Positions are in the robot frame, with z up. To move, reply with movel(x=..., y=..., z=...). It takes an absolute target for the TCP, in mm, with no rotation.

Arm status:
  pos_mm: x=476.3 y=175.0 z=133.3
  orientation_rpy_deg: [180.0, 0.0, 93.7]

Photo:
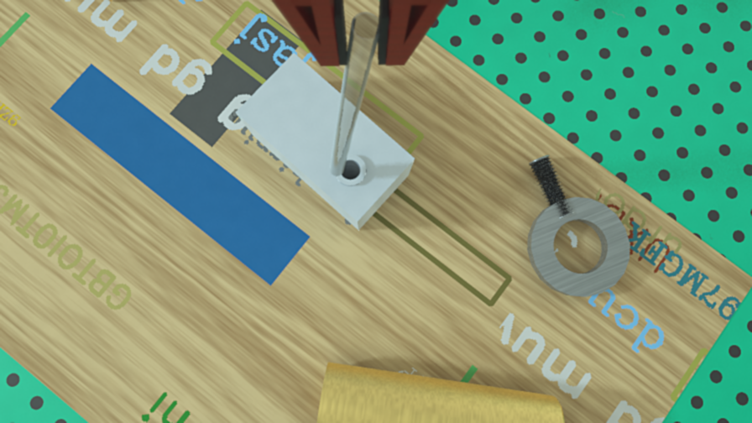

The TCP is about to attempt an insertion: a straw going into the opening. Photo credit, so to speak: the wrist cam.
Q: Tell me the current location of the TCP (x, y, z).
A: x=476.3 y=175.0 z=133.3
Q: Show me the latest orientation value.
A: [180.0, 0.0, 93.7]
